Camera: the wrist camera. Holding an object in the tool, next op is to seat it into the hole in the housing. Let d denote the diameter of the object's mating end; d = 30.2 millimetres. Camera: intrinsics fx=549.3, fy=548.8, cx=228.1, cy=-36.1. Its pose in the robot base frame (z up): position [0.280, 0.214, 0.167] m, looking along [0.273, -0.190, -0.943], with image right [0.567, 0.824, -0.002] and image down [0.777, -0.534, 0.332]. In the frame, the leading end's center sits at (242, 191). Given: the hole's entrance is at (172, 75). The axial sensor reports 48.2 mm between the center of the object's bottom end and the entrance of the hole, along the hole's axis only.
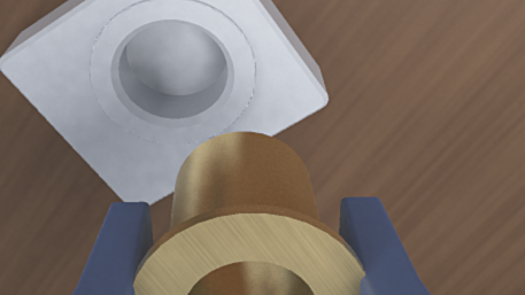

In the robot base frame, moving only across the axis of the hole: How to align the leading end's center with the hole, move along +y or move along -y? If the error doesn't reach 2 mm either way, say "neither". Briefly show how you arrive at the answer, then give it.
Move right ≈ -20.3 mm, along [0.63, 0.78, 0.00]
Move to the far side ≈ 1.1 mm, along [0.78, -0.63, 0.00]
y: -20.3 × 0.78 + 1.1 × -0.63 = -16.5 mm
Answer: -y

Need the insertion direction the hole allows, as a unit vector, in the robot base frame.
[0.00, 0.00, -1.00]

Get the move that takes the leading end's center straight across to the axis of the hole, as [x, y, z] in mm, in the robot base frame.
[-11.9, -16.4, 0.0]

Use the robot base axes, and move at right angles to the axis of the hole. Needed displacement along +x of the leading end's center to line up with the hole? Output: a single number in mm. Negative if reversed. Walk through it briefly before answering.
Move right ≈ -20.3 mm, along [0.63, 0.78, 0.00]
Move to the far side ≈ 1.1 mm, along [0.78, -0.63, 0.00]
x: -20.3 × 0.63 + 1.1 × 0.78 = -11.9 mm
Answer: -11.9

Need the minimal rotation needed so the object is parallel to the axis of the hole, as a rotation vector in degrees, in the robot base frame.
[3, 3, 0]

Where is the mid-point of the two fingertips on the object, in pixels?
(245, 241)

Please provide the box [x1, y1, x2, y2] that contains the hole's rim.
[117, 25, 227, 122]

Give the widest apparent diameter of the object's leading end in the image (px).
136

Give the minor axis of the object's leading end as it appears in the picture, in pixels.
116

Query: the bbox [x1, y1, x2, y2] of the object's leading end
[174, 131, 310, 248]

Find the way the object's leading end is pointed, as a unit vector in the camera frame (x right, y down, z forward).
[-0.01, -0.25, 0.97]

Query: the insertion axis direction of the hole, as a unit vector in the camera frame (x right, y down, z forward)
[0.00, -0.33, 0.94]

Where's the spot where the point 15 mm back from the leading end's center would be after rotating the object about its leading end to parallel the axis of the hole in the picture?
(244, 247)

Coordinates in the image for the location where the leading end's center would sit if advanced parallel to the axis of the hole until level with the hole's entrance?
(239, 77)
